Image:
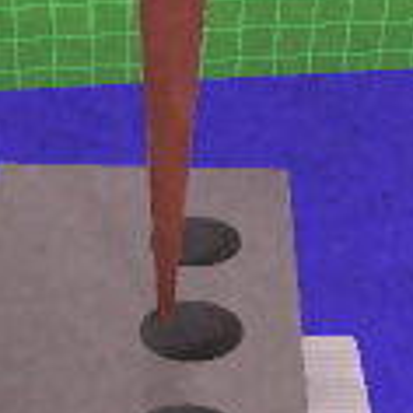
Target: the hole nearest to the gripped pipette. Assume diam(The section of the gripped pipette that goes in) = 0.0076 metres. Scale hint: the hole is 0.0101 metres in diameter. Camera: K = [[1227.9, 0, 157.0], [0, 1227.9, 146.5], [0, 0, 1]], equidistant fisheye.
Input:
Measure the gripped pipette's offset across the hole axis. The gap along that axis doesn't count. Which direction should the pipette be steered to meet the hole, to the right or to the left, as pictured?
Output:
It should be steered to the right.
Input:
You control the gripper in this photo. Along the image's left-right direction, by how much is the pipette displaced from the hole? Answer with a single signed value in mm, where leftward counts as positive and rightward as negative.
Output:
+2.5 mm
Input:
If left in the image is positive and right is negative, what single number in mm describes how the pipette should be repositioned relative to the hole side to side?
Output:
-2.5 mm
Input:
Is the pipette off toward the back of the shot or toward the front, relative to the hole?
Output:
Toward the back
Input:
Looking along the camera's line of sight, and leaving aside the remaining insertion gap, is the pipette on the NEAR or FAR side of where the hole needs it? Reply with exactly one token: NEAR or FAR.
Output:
FAR
